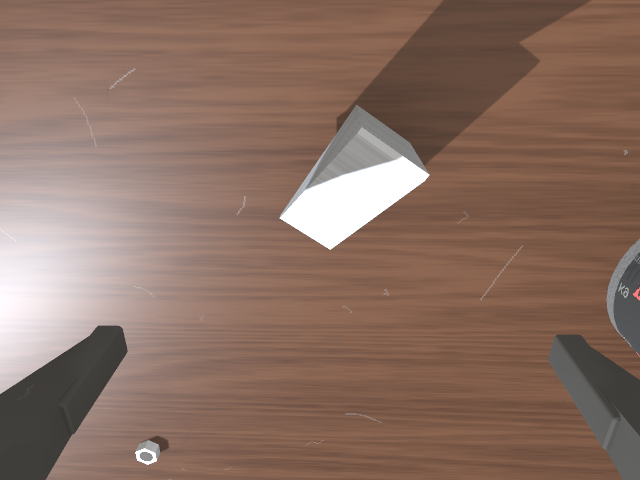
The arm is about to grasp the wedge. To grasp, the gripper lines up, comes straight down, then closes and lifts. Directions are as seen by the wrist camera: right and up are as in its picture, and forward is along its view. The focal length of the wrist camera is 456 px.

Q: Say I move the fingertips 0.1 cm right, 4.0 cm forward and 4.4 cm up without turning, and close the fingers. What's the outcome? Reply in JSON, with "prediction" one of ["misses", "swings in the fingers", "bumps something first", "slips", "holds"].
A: {"prediction": "holds"}

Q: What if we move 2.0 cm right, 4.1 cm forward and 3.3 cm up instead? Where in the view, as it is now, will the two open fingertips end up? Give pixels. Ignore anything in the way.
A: (233, 219) and (549, 223)

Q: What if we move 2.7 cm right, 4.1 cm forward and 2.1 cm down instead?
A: (251, 372) and (568, 379)

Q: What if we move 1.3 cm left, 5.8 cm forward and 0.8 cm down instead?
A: (157, 327) and (439, 332)

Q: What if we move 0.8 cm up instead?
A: (126, 307) and (550, 315)

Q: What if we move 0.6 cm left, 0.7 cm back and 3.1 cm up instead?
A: (90, 217) and (539, 222)
